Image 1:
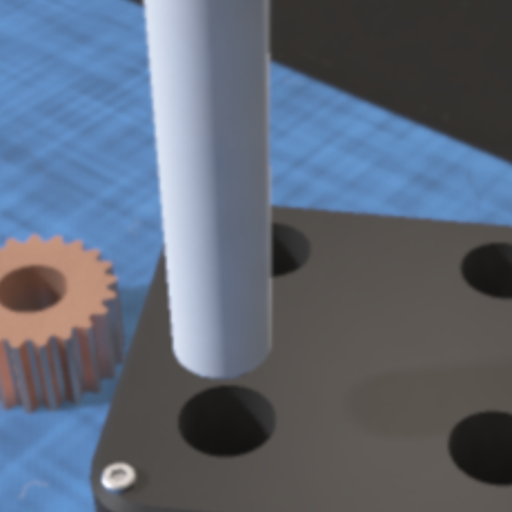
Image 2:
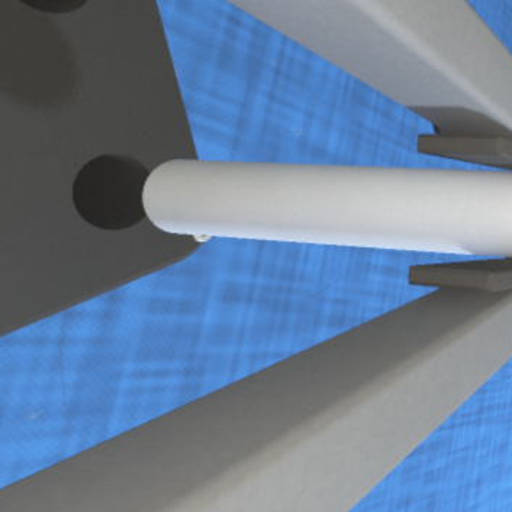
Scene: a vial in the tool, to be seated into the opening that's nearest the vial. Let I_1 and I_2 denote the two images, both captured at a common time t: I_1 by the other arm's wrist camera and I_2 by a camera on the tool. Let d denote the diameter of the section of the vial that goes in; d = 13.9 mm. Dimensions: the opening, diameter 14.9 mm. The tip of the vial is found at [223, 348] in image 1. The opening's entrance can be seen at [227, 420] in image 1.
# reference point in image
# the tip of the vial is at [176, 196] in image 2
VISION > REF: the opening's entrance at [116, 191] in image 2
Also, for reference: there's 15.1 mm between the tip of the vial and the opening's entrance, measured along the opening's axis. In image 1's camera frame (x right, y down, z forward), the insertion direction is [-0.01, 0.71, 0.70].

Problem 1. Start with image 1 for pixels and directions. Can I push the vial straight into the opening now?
Yes. It's lined up and straight, so slide it straight in.
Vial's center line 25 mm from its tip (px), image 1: [216, 208]
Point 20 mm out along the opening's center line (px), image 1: [221, 322]
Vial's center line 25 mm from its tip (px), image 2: [286, 202]
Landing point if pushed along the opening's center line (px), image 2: [115, 192]
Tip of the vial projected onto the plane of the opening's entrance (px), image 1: [227, 420]
